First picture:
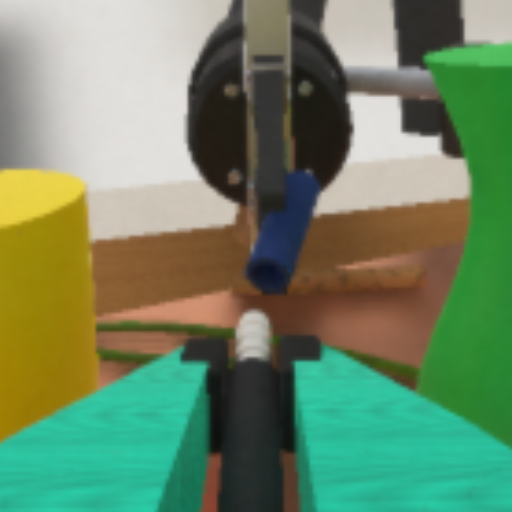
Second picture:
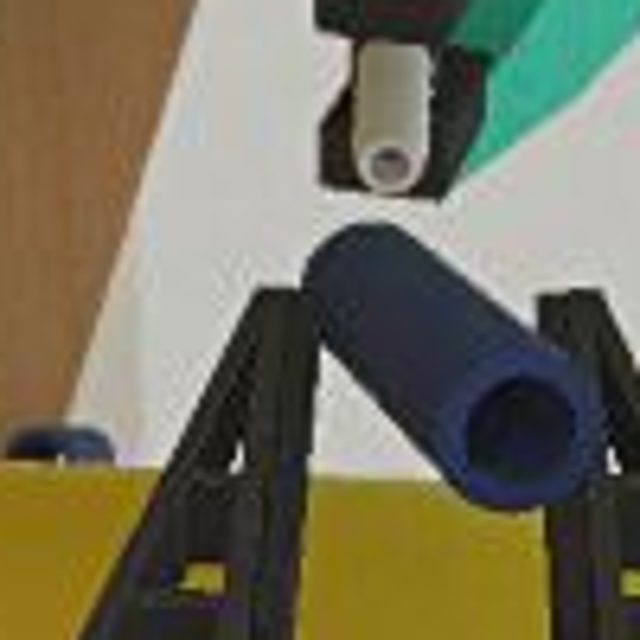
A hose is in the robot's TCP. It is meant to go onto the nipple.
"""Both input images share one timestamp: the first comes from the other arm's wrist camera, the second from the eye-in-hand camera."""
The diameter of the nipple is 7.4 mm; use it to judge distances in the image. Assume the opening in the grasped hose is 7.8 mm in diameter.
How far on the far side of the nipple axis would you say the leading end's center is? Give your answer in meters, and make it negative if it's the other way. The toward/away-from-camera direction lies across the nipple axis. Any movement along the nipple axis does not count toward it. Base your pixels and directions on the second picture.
-0.003
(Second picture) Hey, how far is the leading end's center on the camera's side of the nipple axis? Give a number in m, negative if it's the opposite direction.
+0.003
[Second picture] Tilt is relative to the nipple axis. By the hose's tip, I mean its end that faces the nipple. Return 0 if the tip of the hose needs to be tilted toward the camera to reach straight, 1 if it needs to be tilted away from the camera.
0
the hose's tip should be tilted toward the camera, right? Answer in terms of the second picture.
yes
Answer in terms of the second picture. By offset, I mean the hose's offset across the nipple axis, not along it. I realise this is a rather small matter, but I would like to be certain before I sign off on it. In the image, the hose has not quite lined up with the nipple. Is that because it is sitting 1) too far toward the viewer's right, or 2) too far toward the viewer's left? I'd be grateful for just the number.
2
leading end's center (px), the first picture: [267, 275]
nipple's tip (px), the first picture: [254, 323]
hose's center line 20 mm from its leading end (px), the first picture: [286, 224]
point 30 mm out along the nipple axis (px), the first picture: [255, 266]
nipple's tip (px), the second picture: [389, 166]
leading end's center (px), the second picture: [366, 288]
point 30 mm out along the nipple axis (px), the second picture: [381, 339]
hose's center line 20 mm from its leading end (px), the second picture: [441, 358]
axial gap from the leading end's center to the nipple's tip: 0.027 m
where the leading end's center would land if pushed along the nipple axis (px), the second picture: [376, 137]
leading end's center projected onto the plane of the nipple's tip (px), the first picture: [268, 329]
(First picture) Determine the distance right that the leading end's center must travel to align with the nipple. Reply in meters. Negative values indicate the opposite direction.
-0.003
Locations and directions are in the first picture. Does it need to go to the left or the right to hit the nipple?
left
